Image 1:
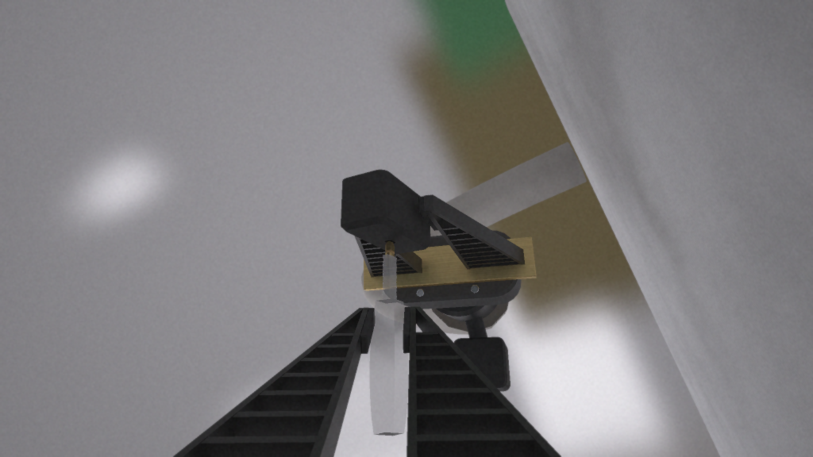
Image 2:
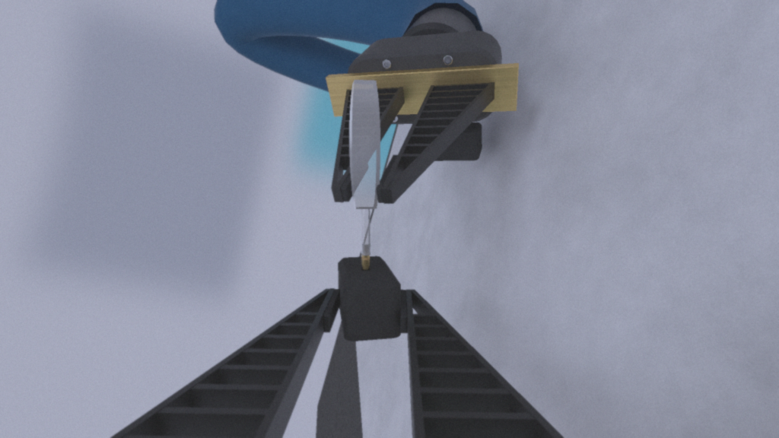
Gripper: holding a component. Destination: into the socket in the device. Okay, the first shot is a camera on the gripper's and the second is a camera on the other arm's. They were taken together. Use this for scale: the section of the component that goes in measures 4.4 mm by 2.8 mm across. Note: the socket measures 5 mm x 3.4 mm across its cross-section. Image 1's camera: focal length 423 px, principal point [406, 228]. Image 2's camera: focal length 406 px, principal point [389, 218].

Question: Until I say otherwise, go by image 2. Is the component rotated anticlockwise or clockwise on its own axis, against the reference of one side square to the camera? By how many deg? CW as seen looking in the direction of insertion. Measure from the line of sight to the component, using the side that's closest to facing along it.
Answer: Hard to tell from this view: probably between 20 degrees clockwise and 21 degrees anticlockwise. I'd look again from closer, or from another side.

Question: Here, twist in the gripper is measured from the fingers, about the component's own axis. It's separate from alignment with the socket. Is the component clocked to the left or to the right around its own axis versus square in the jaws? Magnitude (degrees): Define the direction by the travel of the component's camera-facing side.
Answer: Unclear from this view: probably between 19 degrees right and 60 degrees right. A closer look or another angle would help.

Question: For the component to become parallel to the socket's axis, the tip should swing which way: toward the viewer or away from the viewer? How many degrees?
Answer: away, 1 degree

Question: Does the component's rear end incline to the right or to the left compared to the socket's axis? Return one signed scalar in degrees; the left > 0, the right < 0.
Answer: 0

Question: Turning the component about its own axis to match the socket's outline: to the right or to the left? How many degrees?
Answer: Hard to tell from this view: somewhere between 28 degrees left and 12 degrees right. I'd look again from closer, or from another side.
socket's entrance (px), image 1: [390, 242]
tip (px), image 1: [390, 242]
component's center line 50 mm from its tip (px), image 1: [389, 378]
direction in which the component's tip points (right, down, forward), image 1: [-0.01, -0.94, 0.34]
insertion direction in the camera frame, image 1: [-0.01, -0.94, 0.33]
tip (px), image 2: [365, 268]
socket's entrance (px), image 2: [365, 269]
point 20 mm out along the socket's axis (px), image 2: [365, 216]
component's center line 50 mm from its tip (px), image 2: [364, 133]
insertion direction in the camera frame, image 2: [0.00, 0.99, 0.14]
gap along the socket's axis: 0.2 mm
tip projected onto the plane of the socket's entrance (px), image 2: [365, 269]
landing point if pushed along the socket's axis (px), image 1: [390, 242]
